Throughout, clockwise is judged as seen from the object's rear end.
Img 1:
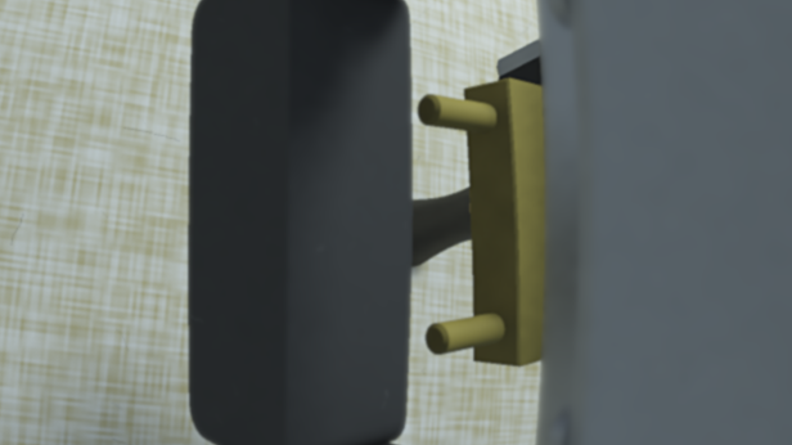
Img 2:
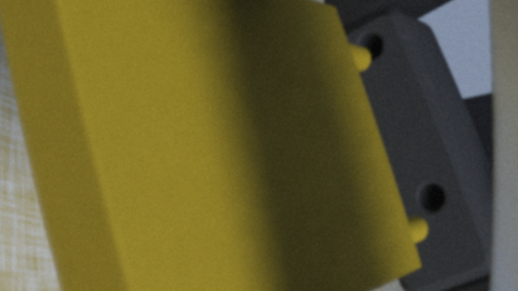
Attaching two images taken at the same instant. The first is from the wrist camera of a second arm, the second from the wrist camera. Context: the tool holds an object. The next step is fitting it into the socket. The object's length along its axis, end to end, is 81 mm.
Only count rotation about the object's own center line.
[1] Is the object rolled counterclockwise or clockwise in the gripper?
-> Counterclockwise

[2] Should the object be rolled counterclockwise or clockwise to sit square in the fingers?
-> Clockwise

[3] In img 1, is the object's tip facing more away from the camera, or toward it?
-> Toward
